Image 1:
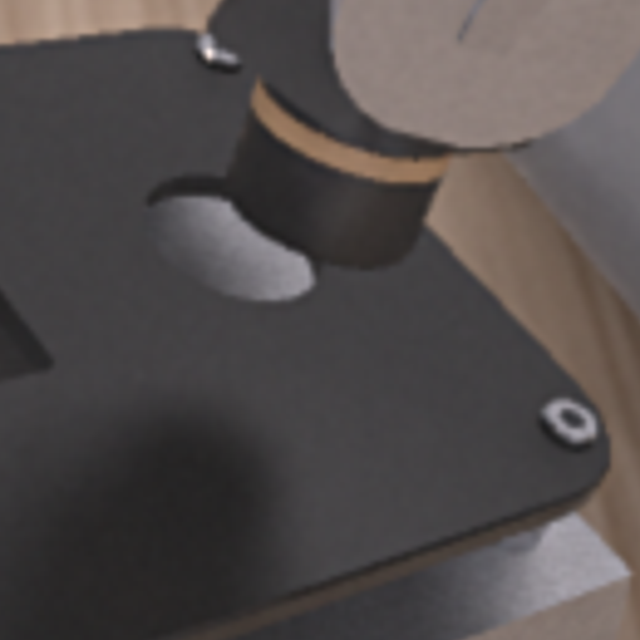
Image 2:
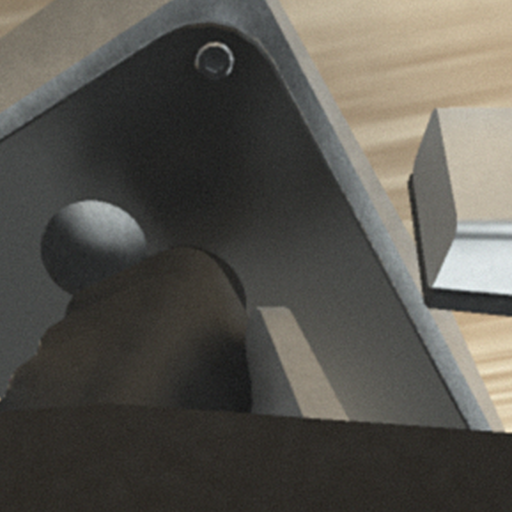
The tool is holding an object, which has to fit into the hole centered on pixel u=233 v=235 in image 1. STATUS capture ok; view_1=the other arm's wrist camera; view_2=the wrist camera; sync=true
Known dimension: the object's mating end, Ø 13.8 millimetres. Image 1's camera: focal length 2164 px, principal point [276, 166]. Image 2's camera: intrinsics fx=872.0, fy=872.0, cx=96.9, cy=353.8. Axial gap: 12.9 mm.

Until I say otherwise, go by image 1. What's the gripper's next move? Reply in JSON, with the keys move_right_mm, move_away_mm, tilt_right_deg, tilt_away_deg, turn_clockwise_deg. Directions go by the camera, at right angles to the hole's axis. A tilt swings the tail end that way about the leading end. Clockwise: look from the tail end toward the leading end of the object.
{"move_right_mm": -5.0, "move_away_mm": 12.3, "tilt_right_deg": 3, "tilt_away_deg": -9, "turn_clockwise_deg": 0}

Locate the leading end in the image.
[317, 217]

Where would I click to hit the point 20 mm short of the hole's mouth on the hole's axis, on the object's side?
[324, 23]

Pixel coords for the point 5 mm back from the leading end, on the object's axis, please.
[341, 154]

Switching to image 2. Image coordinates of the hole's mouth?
[93, 252]

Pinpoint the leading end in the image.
[188, 297]

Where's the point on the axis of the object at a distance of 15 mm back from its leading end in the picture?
[154, 361]

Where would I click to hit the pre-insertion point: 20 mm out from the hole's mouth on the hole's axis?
[65, 325]

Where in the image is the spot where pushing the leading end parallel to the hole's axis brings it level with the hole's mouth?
[195, 252]

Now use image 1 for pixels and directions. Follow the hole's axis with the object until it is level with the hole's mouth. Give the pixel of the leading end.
[255, 354]

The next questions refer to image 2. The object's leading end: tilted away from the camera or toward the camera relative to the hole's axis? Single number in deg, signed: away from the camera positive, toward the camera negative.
-2.3

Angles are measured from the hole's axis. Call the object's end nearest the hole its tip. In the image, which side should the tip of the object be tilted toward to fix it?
Left

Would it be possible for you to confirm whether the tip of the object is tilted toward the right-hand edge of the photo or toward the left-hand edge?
It is tilted toward the right-hand edge.
